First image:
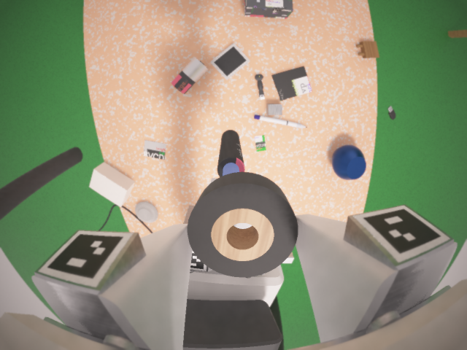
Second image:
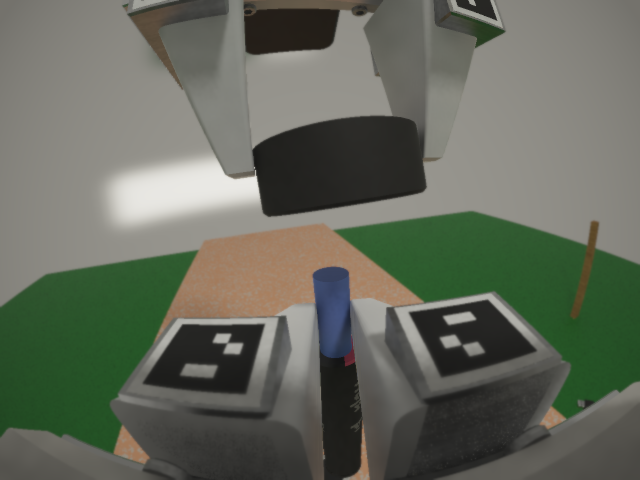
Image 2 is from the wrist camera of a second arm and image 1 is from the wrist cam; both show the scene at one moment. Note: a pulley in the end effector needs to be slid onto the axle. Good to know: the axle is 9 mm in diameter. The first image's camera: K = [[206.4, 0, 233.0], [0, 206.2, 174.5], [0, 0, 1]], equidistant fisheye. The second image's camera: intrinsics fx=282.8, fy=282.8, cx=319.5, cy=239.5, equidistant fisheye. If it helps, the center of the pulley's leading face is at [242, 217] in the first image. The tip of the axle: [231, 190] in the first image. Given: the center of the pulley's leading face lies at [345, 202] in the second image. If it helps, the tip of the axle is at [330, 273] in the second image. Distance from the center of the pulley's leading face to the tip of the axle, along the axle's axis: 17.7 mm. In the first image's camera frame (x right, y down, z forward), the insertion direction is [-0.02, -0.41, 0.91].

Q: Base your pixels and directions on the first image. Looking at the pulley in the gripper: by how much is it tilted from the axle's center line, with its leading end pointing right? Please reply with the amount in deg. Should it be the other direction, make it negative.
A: 3
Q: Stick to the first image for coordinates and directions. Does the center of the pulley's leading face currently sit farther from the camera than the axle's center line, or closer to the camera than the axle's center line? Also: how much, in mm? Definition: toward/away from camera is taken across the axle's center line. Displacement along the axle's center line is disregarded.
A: 2.4 mm farther
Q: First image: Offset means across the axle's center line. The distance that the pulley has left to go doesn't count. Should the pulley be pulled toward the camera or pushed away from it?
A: pulled
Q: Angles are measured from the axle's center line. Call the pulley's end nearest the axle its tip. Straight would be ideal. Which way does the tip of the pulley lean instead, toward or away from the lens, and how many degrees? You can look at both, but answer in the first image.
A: Away from the lens, 9°
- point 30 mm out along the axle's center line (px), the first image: [232, 233]
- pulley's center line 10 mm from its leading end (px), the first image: [242, 230]
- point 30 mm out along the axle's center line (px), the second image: [320, 148]
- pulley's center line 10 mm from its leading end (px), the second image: [337, 157]
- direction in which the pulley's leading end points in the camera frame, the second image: [0.17, 0.97, 0.16]
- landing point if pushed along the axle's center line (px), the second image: [349, 275]
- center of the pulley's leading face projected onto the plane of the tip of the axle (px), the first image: [240, 194]
